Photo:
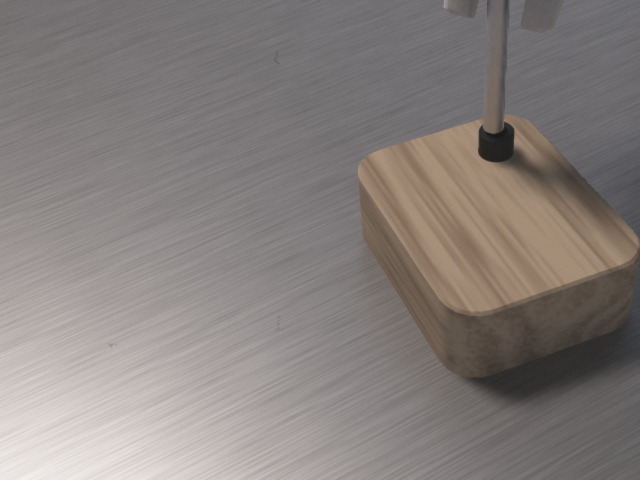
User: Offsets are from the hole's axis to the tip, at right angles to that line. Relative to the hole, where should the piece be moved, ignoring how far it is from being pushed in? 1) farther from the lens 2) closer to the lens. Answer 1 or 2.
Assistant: 1
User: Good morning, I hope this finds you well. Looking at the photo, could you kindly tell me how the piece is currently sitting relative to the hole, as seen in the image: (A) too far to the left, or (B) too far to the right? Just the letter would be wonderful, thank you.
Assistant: A
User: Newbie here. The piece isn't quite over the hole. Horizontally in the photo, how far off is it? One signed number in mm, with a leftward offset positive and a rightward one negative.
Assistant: +1 mm
